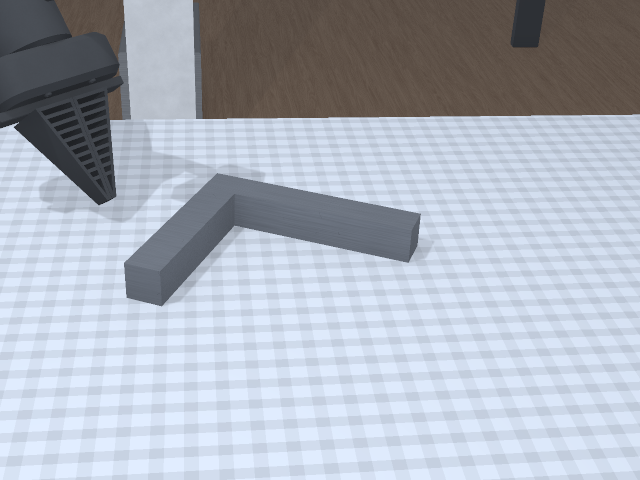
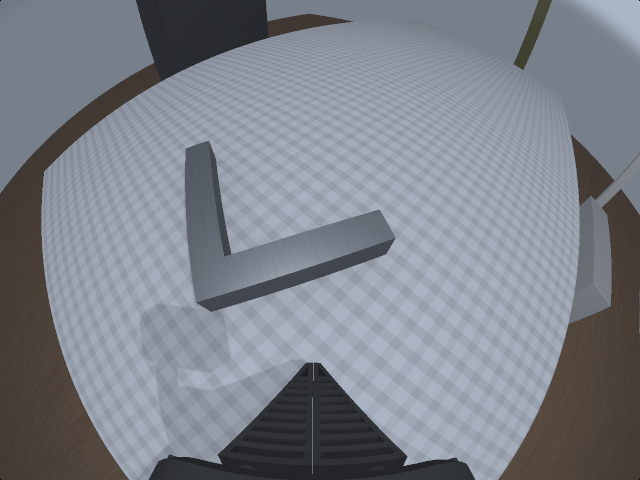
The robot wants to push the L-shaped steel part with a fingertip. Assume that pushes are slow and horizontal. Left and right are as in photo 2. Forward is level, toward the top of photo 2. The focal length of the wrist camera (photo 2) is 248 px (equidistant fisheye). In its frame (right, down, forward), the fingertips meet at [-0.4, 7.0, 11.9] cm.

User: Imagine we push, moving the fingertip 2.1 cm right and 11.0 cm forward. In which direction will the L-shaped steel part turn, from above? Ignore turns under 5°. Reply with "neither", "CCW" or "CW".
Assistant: CCW
